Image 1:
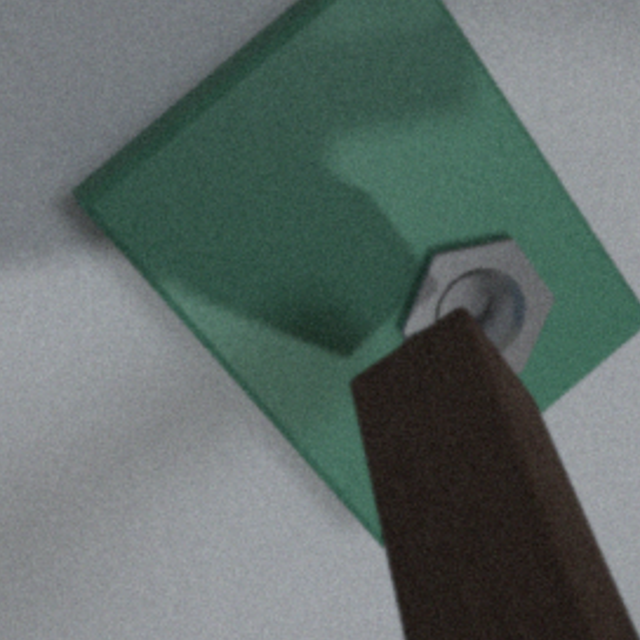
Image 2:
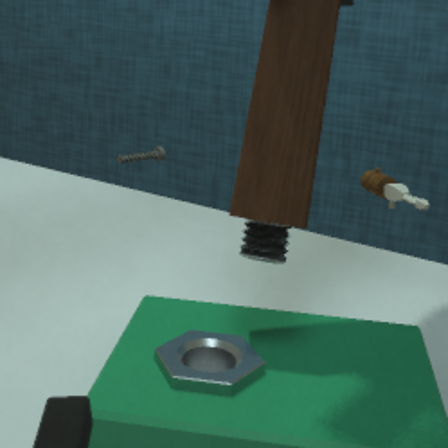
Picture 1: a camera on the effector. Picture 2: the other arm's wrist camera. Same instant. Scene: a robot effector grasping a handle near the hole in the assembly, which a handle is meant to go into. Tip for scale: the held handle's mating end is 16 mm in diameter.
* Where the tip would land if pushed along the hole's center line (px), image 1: [383, 322]
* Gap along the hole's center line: 27.1 mm

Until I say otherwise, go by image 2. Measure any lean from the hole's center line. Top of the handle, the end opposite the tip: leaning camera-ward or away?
Away

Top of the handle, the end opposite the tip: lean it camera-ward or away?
Camera-ward
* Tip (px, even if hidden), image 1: [433, 364]
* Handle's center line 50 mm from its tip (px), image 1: [480, 508]

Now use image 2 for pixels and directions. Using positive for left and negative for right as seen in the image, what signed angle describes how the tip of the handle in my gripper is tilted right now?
6°
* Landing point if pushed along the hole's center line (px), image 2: [256, 334]
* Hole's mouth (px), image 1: [480, 315]
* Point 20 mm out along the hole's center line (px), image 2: [212, 295]
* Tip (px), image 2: [262, 258]
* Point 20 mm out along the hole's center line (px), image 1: [523, 344]
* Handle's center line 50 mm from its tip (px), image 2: [287, 105]
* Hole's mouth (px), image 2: [209, 354]

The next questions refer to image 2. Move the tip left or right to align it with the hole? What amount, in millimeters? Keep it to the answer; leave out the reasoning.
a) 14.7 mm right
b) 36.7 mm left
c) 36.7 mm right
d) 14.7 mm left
d

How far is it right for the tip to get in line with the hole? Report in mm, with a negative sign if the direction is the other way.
-14.7

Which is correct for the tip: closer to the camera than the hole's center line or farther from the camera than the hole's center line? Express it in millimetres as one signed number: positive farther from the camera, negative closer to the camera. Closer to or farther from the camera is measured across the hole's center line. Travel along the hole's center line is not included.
15.7

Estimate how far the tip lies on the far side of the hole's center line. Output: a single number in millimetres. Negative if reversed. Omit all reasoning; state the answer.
15.7
